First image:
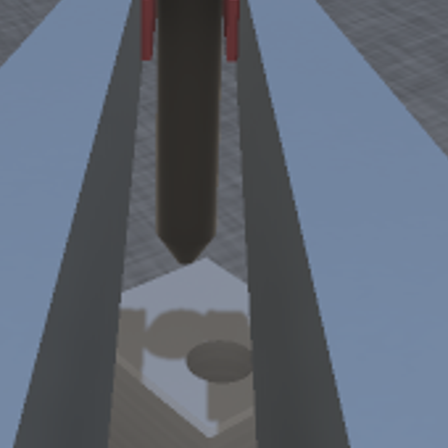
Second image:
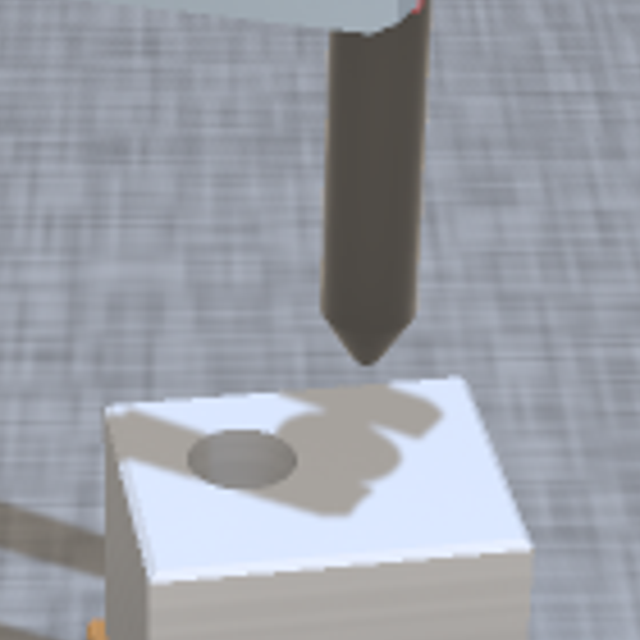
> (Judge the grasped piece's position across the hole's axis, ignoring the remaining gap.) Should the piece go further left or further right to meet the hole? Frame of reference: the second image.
left

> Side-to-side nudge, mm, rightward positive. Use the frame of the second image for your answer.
-10.6 mm

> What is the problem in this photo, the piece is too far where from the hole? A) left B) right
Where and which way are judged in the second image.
B
